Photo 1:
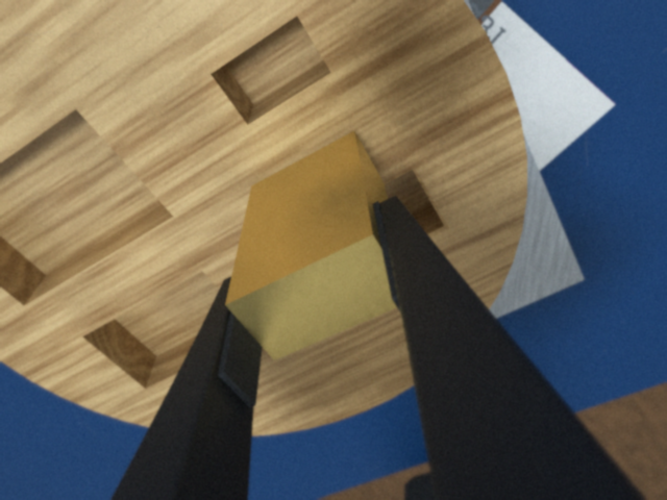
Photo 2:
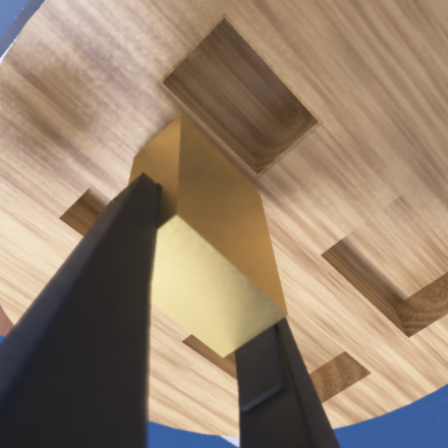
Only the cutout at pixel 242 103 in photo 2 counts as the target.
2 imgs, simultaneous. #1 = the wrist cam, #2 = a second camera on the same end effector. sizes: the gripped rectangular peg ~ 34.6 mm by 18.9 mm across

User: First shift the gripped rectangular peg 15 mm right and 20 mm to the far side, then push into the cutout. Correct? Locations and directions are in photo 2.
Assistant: Not yet. That move goes the wrong way. Roll the gripped rectangular peg 2° counterclockwise, as seen from its back end. Move the gripped rectangular peg 15 mm right and 20 mm to the near side. Then guide it straight in.
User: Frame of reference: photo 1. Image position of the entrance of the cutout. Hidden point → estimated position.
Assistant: (374, 229)
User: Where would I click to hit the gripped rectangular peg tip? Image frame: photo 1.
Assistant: (317, 184)
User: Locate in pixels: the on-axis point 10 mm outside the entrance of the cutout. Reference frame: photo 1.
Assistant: (377, 246)
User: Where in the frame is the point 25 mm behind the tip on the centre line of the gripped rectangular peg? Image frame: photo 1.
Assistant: (318, 228)
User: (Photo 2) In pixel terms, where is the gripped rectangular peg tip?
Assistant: (198, 176)
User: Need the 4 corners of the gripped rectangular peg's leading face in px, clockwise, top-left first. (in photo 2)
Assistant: (134, 156), (181, 113), (260, 194), (214, 230)
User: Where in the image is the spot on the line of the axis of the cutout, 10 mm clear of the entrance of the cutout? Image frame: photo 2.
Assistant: (245, 116)
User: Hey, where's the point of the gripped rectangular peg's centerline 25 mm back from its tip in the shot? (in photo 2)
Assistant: (200, 219)
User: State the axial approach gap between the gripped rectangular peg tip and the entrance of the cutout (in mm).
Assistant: 2
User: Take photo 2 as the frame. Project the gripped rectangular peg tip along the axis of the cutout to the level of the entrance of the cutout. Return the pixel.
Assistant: (198, 173)
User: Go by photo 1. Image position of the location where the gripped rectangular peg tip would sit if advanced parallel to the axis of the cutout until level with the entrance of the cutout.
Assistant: (317, 181)
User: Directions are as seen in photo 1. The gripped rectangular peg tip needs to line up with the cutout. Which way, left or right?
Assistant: right
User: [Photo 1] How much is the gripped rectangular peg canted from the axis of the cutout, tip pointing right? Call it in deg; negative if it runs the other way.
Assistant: 0
